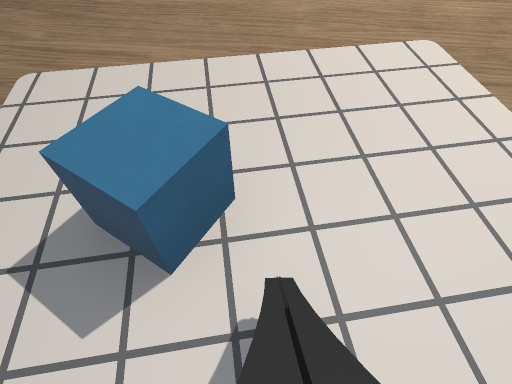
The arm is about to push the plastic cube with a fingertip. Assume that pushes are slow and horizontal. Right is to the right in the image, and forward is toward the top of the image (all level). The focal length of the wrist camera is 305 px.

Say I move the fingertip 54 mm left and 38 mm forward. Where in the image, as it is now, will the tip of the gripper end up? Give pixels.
[171, 223]

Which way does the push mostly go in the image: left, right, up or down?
left

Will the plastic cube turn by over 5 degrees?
Yes.

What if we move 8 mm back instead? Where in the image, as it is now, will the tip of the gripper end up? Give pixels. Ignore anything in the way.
[279, 315]

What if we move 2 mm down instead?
[278, 297]

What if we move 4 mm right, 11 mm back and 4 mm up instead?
[289, 319]
